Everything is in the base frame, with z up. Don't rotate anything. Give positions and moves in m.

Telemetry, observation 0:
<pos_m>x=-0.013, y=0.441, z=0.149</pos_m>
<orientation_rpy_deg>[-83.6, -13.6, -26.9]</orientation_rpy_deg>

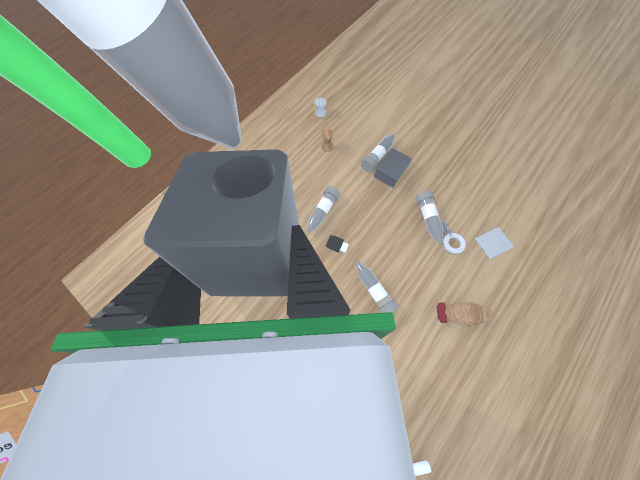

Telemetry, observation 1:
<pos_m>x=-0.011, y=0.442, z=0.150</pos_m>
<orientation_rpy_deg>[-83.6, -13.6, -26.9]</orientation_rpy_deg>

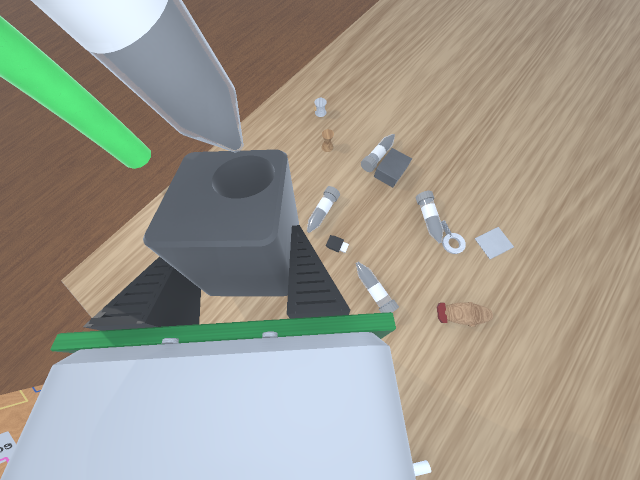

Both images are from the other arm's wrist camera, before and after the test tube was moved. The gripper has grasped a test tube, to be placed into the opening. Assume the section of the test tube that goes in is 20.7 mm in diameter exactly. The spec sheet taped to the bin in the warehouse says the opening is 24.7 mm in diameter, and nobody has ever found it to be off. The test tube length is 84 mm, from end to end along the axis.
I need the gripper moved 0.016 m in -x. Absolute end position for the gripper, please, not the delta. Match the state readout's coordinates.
x=-0.027, y=0.442, z=0.150
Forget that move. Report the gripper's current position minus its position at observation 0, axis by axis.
x=0.002, y=0.001, z=0.001
